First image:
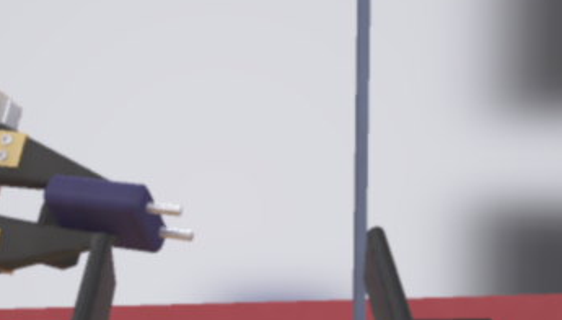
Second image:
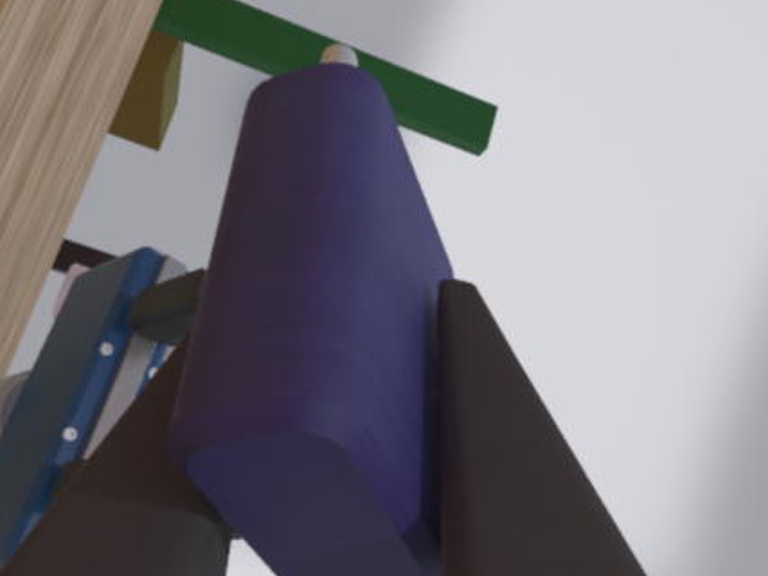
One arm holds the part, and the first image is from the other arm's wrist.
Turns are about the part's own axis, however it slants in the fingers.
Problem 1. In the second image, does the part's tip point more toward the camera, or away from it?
away

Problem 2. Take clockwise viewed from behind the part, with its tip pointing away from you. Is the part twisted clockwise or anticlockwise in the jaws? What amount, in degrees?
anticlockwise, 18.4 deg

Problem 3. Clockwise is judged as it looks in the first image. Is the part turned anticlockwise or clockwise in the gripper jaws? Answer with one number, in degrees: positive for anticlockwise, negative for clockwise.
-18.4

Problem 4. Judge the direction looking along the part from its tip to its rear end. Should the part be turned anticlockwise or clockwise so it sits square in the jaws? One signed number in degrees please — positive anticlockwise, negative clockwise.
18.4
